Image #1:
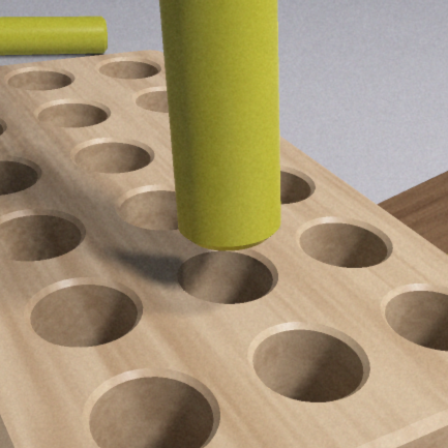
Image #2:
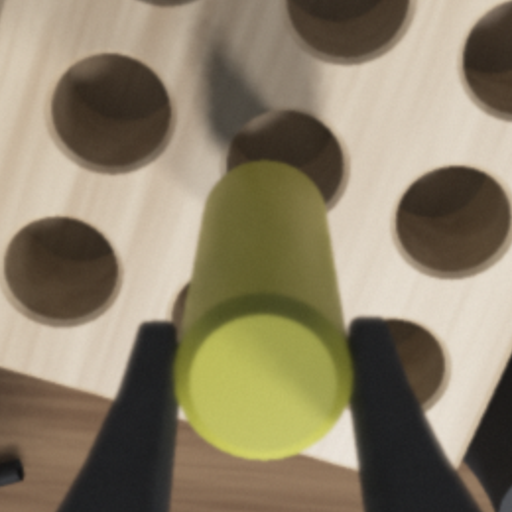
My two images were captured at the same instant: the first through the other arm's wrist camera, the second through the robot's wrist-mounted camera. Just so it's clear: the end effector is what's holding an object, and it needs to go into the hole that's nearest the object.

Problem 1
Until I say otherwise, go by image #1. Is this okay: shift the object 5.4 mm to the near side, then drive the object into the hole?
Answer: Not yet. That move goes the wrong way. Tilt the object's tail end 6° right and 4° to the near side, pivoting on its tip. Move the object 5.4 mm to the far side. Then slide it straight in.
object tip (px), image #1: (229, 231)
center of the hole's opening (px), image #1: (225, 272)
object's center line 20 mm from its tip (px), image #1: (225, 140)
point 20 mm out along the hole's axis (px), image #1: (230, 193)
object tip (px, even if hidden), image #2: (264, 218)
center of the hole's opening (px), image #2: (285, 168)
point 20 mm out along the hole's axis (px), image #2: (288, 212)
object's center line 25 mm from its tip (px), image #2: (264, 265)
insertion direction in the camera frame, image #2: [0.00, -0.33, 0.94]
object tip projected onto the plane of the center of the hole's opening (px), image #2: (263, 187)
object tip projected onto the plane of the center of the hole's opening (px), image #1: (226, 286)
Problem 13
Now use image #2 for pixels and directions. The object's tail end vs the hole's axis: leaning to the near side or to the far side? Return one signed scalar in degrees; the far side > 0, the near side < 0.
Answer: -7
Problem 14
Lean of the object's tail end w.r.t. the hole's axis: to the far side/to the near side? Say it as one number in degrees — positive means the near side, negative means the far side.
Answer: 7
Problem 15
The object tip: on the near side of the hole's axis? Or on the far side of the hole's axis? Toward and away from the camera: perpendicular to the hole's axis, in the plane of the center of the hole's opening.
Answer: far side
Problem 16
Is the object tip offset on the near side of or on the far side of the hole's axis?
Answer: far side
